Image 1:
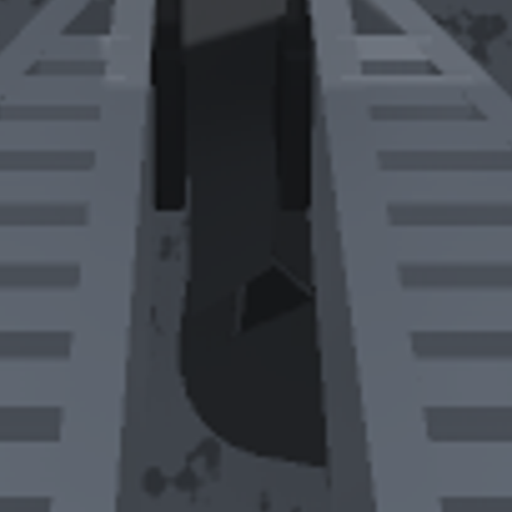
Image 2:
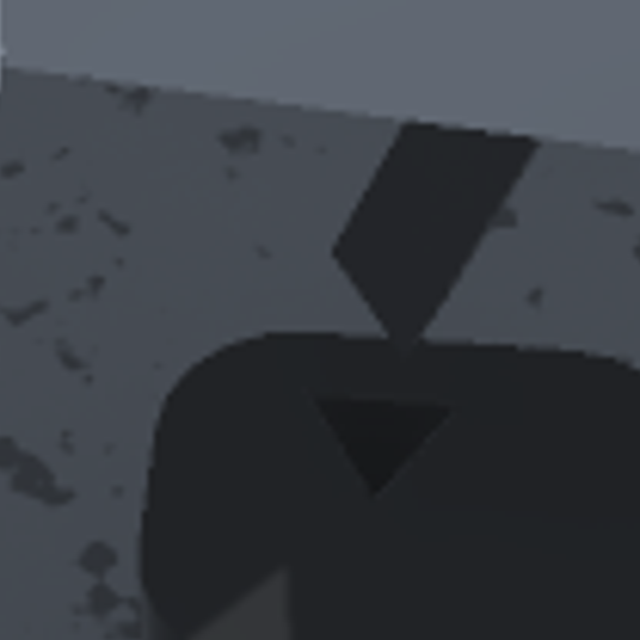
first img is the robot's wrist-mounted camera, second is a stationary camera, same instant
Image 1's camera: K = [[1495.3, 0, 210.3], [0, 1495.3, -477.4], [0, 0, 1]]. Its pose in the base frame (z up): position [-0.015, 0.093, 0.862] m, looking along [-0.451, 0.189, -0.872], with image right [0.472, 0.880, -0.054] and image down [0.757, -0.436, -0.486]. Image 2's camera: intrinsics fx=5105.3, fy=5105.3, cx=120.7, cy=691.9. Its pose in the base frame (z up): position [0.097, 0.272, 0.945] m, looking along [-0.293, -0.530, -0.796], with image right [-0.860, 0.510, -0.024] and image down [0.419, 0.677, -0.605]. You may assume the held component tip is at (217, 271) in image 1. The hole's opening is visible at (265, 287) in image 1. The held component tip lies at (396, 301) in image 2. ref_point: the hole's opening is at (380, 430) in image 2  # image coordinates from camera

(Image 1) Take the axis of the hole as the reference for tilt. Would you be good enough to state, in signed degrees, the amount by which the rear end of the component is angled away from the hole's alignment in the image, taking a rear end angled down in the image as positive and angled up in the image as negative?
-19.8°

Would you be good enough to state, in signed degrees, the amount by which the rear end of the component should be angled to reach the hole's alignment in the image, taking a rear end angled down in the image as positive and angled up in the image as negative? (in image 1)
+19.8°

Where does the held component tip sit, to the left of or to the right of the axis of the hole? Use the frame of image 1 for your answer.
Left

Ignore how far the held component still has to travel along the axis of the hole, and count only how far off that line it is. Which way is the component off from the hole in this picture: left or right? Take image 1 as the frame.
left

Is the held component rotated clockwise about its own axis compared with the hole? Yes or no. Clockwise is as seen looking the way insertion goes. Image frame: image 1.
No

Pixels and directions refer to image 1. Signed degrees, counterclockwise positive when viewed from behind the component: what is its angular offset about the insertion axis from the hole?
+9.5

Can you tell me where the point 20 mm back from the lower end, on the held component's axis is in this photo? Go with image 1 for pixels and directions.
(217, 176)

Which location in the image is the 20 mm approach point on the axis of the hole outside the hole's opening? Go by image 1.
(260, 278)

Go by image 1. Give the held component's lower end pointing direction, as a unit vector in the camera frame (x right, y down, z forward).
[0.00, 0.75, 0.66]

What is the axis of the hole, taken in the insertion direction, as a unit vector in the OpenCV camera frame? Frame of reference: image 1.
[0.05, 0.49, 0.87]

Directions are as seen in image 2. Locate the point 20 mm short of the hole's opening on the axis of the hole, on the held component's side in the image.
(386, 222)

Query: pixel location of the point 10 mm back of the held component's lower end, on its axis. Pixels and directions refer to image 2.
(453, 205)

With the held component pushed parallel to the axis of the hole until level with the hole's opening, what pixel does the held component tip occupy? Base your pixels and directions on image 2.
(393, 376)

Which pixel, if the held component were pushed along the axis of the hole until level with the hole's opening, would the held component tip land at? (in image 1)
(220, 274)
